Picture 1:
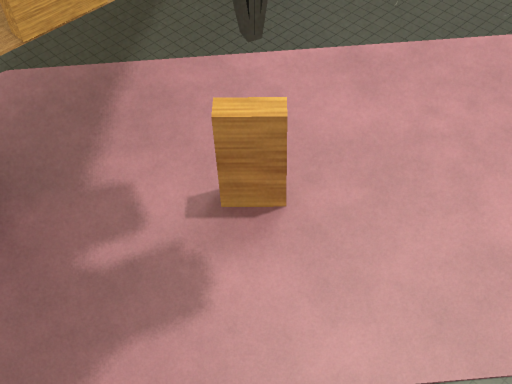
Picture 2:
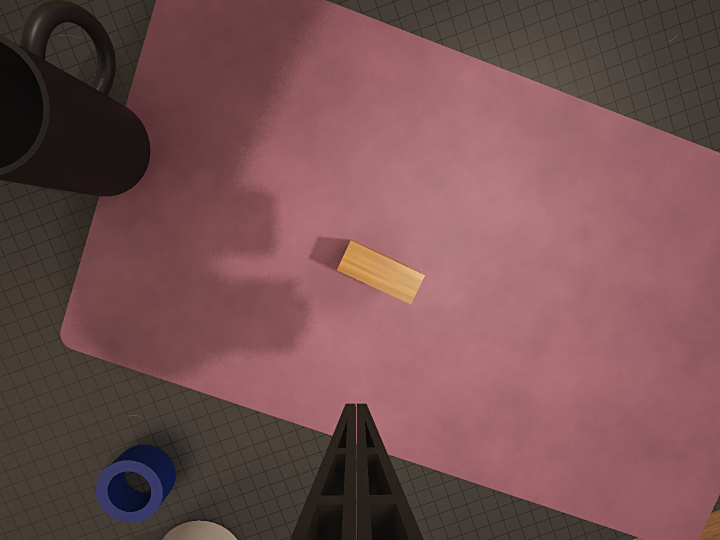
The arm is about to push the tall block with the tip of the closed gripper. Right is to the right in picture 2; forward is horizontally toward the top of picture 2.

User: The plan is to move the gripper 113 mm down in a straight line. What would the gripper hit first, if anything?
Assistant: Nothing
